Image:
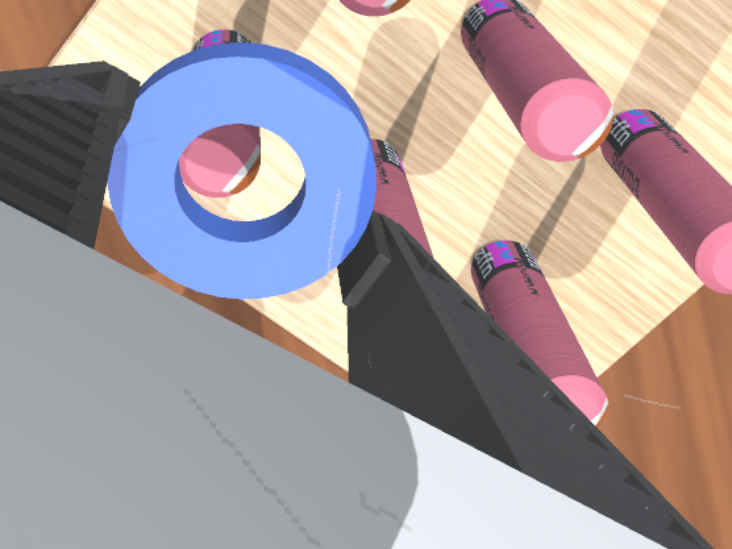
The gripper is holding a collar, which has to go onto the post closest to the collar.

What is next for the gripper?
Swing the collar's rear end 2.8 degrees to the right, pivoting on its leading end. Move the collar 4 mm to the left and 8 mm away from the viewer. Then push it straight on.
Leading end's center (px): [242, 165]
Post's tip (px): [217, 163]
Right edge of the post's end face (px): [248, 165]
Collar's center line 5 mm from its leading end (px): [240, 180]
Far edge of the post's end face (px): [216, 192]
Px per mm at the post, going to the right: 6.2
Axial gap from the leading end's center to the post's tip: 17 mm
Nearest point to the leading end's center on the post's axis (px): [213, 211]
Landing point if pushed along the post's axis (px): [242, 120]
